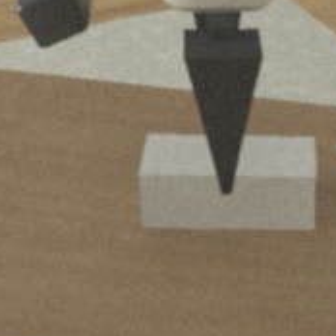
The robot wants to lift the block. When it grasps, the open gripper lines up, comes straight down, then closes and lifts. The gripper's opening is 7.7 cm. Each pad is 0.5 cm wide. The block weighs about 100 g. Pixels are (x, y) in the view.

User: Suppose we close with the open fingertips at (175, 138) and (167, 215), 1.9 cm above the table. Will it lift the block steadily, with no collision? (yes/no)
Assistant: yes
